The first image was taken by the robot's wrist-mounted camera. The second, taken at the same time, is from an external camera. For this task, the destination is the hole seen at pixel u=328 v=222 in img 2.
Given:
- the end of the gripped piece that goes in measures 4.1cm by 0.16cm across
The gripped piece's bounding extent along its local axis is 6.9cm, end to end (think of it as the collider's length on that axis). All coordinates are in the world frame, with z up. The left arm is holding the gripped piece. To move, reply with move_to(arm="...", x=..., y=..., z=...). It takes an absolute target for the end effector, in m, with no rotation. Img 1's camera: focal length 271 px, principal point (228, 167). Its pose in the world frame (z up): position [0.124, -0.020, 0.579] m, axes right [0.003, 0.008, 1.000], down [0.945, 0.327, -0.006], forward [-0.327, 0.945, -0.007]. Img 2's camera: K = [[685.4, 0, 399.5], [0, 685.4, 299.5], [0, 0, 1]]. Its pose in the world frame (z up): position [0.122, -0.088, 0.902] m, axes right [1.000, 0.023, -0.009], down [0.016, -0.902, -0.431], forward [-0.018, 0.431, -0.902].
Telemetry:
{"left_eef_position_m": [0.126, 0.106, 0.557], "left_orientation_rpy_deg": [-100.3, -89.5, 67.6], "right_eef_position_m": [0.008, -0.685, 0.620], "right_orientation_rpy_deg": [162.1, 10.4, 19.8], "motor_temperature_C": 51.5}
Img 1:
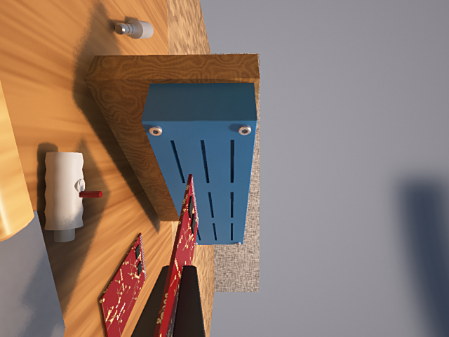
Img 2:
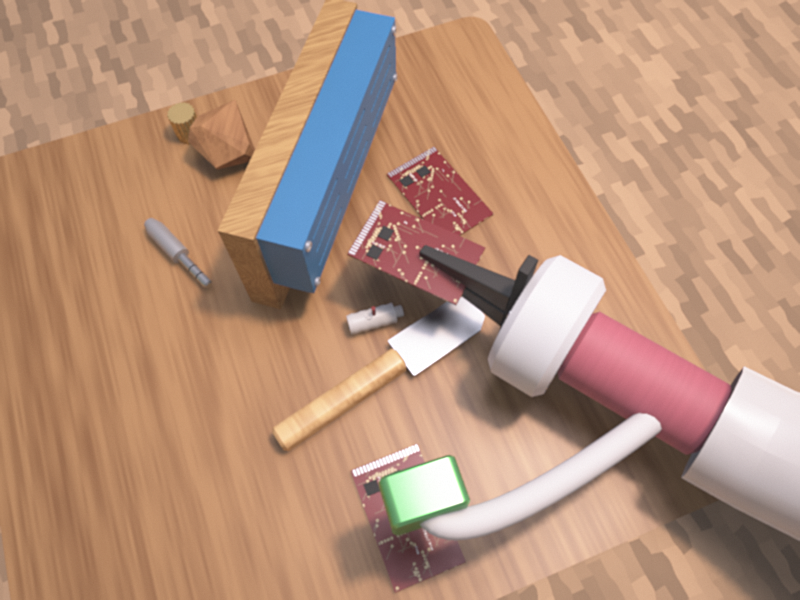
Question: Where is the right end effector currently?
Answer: [0.008, -0.685, 0.620]
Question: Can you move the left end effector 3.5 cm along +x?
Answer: move_to(arm="left", x=0.161, y=0.106, z=0.557)
